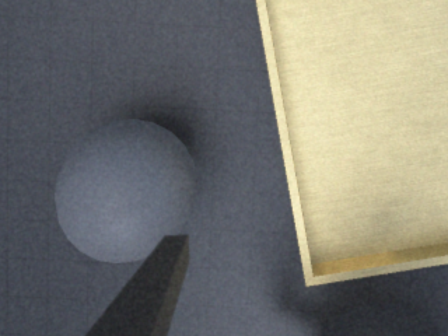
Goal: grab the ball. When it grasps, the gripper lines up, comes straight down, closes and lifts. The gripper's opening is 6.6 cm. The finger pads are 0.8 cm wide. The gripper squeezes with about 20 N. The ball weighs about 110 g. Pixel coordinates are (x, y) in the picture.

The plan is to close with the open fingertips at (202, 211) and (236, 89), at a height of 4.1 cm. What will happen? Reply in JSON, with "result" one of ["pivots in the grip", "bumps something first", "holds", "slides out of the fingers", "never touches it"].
{"result": "never touches it"}
